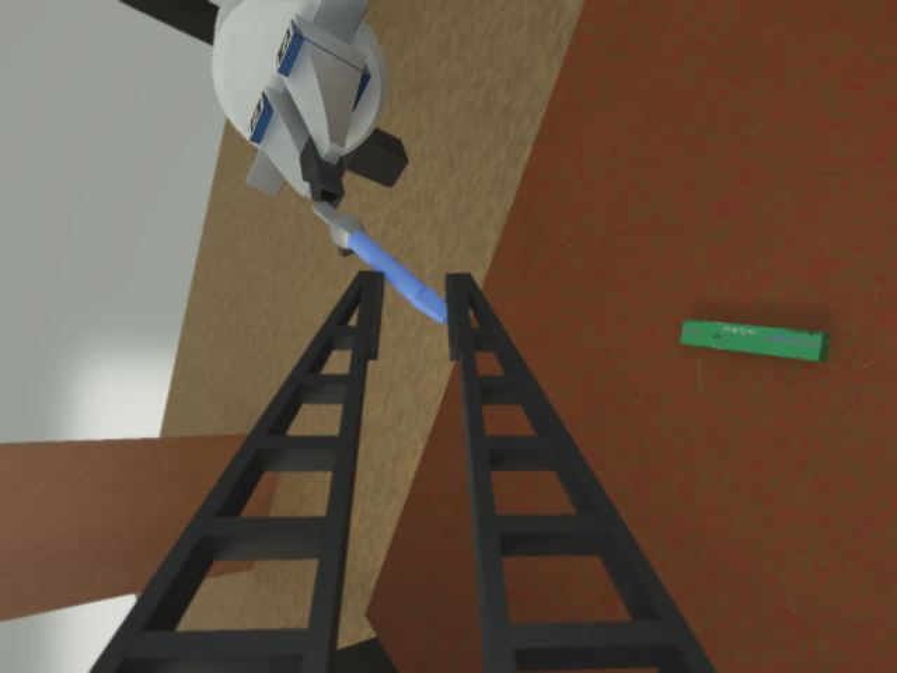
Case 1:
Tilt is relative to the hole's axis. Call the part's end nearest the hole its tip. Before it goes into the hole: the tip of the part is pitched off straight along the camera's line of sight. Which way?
Toward the lens
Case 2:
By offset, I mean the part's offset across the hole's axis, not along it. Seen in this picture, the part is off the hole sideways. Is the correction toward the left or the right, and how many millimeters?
Toward the right, 3.8 mm
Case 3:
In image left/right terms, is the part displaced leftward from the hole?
Yes
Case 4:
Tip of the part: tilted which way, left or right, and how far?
26.8° to the left
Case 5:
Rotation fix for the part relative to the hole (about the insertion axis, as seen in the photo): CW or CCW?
CW
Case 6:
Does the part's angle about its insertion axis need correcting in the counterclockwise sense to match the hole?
No.
